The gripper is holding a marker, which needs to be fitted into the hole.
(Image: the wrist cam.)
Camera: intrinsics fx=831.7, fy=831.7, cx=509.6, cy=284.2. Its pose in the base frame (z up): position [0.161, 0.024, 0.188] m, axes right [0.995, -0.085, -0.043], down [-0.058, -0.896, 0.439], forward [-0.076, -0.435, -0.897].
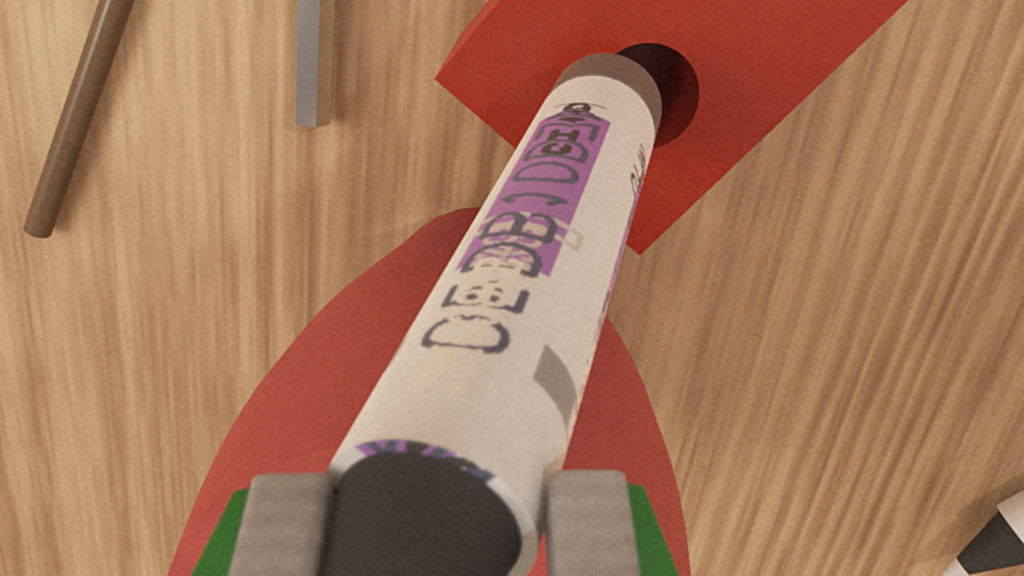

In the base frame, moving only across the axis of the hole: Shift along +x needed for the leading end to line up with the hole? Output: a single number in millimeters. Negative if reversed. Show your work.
Move right ≈ 7.2 mm, along [1.00, -0.09, 0.00]
Move down in the image ≈ 0.9 mm, along [-0.09, -1.00, 0.00]
x: 7.2 × 1.0 + 0.9 × -0.09 = 7.1 mm
=> 7.1
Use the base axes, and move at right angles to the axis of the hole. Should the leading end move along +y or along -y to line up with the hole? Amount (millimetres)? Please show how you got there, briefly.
Move right ≈ 7.2 mm, along [1.00, -0.09, 0.00]
Move down in the image ≈ 0.9 mm, along [-0.09, -1.00, 0.00]
y: 7.2 × -0.09 + 0.9 × -1.0 = -1.5 mm
=> 1.5 mm -y
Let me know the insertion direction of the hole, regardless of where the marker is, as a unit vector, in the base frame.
[0.00, 0.00, -1.00]
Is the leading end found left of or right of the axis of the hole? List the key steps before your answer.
Leading end at (606, 105), hole at (645, 97)
Gap along the axis ≈ 9.3 mm
Pushed straight in, it lands at (603, 92)
Its miss has a component of 42.3 px left
Scale that way ≈ 5.84 px/mm
Offset = 42.3 / 5.84 = 7.2 mm
=> left
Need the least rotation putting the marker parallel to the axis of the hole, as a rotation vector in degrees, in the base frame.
[-7, 13, 0]
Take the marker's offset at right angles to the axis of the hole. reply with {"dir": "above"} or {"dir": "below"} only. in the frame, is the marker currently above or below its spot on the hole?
{"dir": "above"}
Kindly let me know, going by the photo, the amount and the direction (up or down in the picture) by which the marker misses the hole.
Up, 0.9 mm
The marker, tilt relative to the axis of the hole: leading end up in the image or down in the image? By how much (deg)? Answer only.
8° up
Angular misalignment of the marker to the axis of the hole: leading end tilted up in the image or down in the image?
up
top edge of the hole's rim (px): (649, 42)
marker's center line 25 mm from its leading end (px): (577, 174)
